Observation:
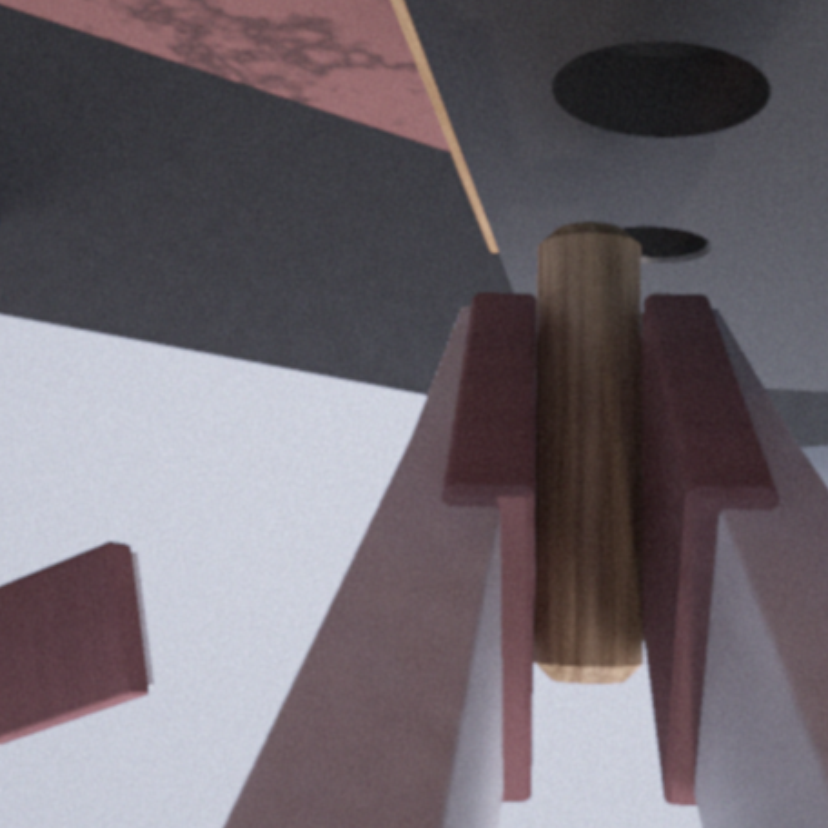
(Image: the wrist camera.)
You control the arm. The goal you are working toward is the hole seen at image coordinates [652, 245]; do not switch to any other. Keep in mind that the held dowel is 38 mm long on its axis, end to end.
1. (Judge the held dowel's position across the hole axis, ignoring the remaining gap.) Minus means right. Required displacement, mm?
-6 mm
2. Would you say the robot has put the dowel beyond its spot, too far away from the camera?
No
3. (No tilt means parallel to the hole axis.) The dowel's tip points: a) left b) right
a
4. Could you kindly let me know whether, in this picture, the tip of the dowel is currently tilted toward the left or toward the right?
The tip is tilted toward the left.
